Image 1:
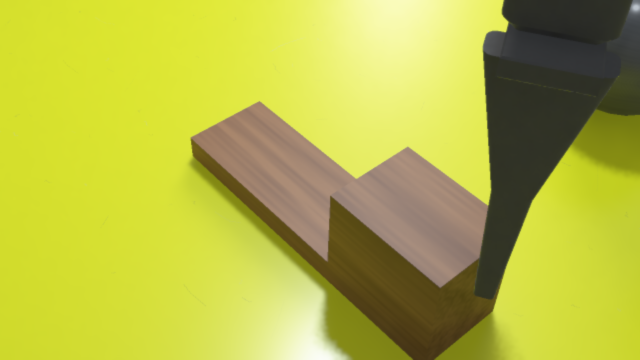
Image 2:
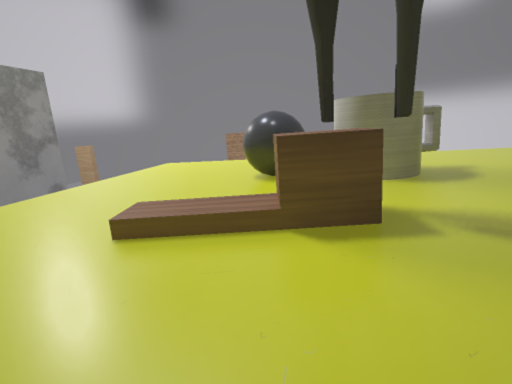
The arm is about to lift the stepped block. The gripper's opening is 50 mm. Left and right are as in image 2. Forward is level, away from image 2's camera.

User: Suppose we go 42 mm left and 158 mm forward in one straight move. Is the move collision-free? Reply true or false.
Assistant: false
